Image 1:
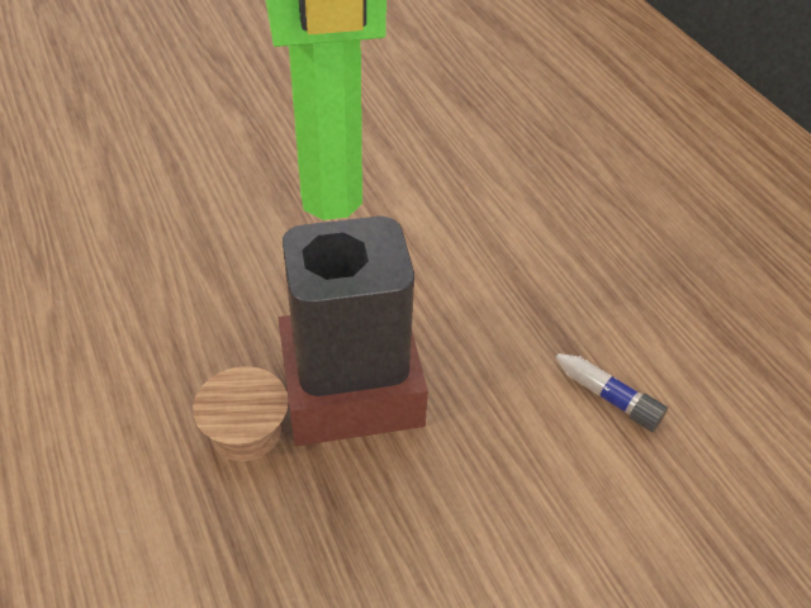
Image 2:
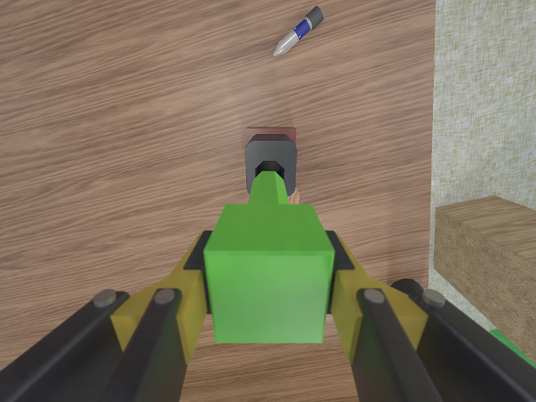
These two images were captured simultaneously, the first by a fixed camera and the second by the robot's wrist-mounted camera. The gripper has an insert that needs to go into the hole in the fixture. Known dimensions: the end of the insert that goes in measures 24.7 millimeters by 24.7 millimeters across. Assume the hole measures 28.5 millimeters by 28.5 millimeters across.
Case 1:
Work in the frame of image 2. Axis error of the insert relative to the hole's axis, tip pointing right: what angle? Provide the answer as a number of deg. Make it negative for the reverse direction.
-0.4
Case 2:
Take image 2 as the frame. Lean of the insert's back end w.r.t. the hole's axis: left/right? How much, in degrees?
Right, 0.4°
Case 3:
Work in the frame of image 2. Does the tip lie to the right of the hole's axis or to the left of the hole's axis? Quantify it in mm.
Left, 1.1 mm
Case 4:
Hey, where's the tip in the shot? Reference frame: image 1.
[331, 198]
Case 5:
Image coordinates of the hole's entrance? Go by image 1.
[335, 255]
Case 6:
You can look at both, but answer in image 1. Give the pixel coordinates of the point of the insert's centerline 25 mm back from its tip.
[329, 151]
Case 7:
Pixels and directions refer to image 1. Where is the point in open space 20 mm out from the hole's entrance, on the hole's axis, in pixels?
[333, 222]
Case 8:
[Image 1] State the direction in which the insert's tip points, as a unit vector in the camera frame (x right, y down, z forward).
[-0.03, 0.66, 0.75]
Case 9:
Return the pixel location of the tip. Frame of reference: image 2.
[268, 185]
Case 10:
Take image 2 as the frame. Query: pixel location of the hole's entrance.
[269, 175]
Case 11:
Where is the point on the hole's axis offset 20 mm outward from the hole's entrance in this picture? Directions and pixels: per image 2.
[269, 181]
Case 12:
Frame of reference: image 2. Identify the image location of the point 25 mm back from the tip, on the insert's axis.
[268, 196]
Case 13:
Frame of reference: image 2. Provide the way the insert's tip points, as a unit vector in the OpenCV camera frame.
[0.00, -0.37, 0.93]
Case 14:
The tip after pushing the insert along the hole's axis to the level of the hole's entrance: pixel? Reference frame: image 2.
[268, 175]
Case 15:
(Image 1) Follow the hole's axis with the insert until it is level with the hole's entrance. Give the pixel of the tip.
[334, 253]
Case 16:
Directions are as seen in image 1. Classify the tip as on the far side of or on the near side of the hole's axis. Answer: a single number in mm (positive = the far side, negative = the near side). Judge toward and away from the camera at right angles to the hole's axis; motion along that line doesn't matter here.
1.0
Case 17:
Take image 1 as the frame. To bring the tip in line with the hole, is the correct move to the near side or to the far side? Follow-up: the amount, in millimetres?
Near side, 1.0 mm
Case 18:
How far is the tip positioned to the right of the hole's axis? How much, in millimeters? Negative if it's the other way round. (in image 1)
-0.4
